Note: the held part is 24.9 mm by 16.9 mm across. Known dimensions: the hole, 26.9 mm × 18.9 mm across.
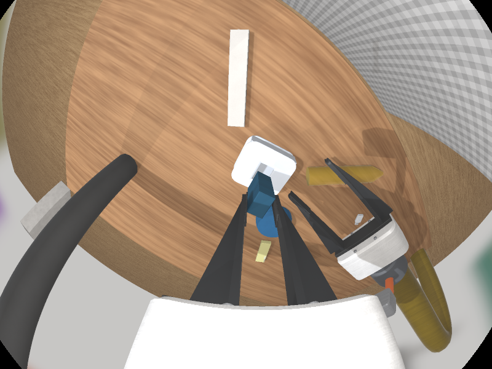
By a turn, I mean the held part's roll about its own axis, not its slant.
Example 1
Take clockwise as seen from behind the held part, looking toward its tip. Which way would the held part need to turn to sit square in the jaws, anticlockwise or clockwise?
anticlockwise
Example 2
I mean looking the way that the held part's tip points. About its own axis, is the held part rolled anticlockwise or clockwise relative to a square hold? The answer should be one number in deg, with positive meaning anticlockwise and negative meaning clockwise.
-26
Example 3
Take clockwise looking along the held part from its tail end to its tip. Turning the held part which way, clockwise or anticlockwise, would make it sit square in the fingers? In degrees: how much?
26 deg anticlockwise
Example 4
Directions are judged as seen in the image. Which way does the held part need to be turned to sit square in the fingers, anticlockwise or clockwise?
anticlockwise
